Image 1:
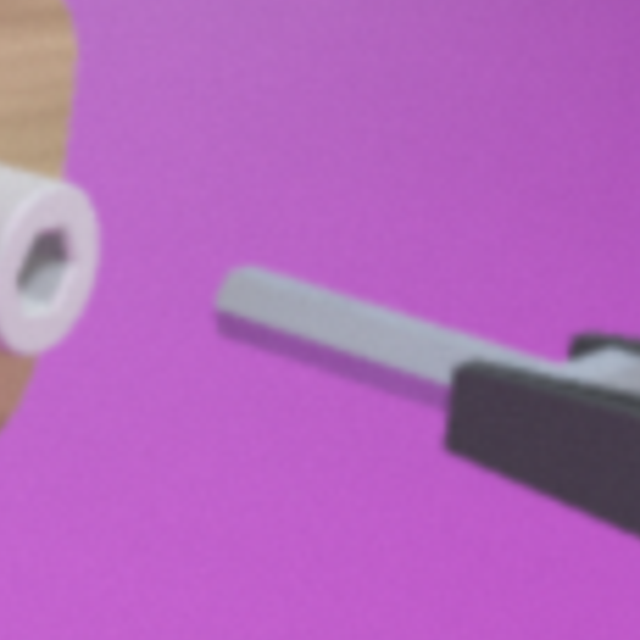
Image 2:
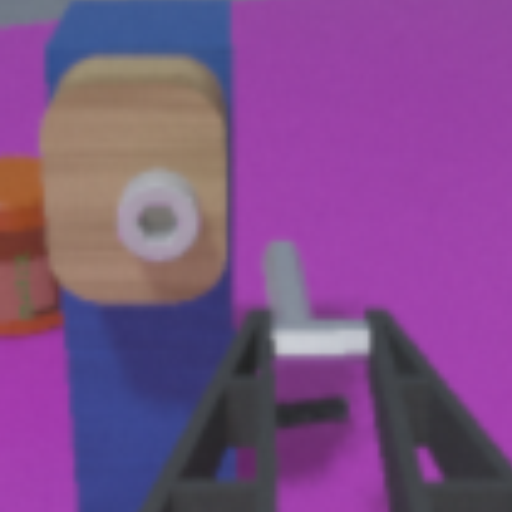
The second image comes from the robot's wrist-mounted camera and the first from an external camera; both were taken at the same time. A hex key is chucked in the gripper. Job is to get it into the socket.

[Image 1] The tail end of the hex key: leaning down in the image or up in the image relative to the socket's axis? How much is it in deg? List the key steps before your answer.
Tip at [231, 299]
20 mm back along its center line: [423, 363]
If it were straight, that would be at [421, 356]
The difference has a component of 5.8 px down in the image
At about 11.34 px/mm, that's 5.8 / 11.34 = 0.5 mm
Its tail end leans asin(0.5 / 20) = 1° that way, so its tip points up in the image
=> 1° down

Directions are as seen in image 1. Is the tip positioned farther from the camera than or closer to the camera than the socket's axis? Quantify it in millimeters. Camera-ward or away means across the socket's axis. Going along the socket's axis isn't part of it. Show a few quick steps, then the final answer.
Image 1: tip at [231, 299], socket at [47, 271]
Image 2: tip at [281, 254], socket at [157, 224]
Let g be the gap along the axis, d the offset away from image 1's camera, and s the offset downward in image 1
s ≈ -2.3 mm
In image 1 it looks 16.7 mm out along the axis: 0.83 g + 0.56 d = 16.7
In image 2 it looks 23.8 mm across the axis (right is positive): 0.99 d - 0.13 s = 23.8
Solving: g = 4.1 mm, d = 23.7 mm
=> 23.7 mm farther

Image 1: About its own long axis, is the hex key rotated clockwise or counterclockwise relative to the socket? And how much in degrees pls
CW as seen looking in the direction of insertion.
Hard to tell from this view: somewhere between 5° clockwise and 24° counterclockwise. I'd look again from closer, or from another side.
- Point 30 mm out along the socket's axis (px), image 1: [339, 360]
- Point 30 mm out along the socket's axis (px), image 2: [147, 292]
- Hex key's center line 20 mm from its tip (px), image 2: [289, 304]
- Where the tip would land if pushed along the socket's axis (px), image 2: [280, 245]
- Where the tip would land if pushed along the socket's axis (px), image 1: [192, 288]

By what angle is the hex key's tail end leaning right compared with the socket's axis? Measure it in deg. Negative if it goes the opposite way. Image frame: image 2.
2
